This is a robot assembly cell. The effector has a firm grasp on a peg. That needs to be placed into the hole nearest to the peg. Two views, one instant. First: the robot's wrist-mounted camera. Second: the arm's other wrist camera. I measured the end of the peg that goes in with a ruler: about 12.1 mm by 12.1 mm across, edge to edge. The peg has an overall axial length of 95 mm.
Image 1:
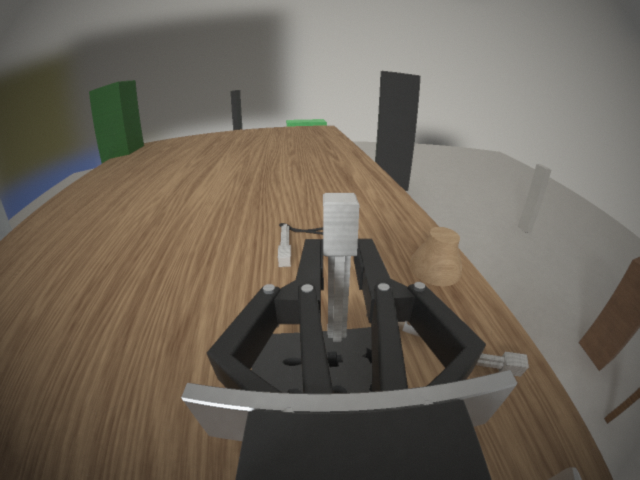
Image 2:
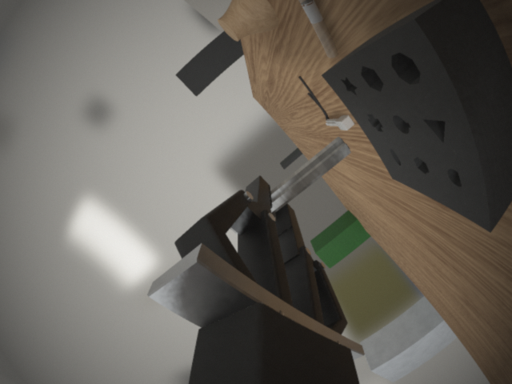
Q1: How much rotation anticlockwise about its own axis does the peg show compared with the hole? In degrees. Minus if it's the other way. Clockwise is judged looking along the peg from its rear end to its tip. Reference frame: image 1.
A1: -6
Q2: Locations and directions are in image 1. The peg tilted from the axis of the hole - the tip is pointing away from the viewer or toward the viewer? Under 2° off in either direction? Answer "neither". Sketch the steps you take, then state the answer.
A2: If it were straight, the peg would be seen about 38° from end-on
It's seen about 44° from end-on
Its rear end leans 44 - 38 = 6° away from the viewer, so its tip points toward the viewer
Answer: Toward
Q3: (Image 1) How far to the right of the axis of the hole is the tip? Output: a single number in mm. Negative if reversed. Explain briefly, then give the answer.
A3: Tip at (336, 335), hole at (333, 359)
Gap along the axis ≈ 25.3 mm
Pushed straight in, it lands at (335, 356)
Its miss has a component of 1.9 px to the right
Scale that way ≈ 1.37 px/mm
Offset = 1.9 / 1.37 = 1.4 mm
Answer: 1.4
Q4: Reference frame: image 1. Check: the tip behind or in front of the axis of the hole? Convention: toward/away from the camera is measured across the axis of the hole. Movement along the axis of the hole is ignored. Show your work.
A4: Image 1: tip at (336, 335), hole at (333, 359)
Image 2: tip at (345, 144), hole at (375, 123)
Let g be the gap along the axis, d the offset away from image 1's camera, and s the offset to the right in image 1
s ≈ 1.4 mm
In image 1 it looks 16.2 mm out along the axis: 0.54 g + 0.84 d - 0.01 s = 16.2
In image 2 it looks 23.9 mm out along the axis: 0.92 g + 0.35 d - 0.21 s = 23.9
Solving: g = 25.1 mm, d = 3.2 mm
Answer: Behind
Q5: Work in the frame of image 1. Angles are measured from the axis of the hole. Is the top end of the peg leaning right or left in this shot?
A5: Left.
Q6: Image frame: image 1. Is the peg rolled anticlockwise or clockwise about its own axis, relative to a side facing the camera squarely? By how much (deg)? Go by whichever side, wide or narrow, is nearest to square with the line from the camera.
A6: 4° anticlockwise
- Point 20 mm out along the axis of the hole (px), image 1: (334, 343)
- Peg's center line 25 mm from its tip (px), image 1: (337, 307)
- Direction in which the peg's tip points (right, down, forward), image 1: [0.01, 0.90, 0.43]
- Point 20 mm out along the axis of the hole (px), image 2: (354, 141)
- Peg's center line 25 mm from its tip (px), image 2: (315, 168)
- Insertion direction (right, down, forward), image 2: [0.75, -0.64, -0.18]
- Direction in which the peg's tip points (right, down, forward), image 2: [0.74, -0.61, -0.29]
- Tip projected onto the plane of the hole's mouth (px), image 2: (371, 120)
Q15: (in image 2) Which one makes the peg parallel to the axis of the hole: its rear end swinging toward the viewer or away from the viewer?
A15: Toward
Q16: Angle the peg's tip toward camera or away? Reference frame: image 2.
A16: away
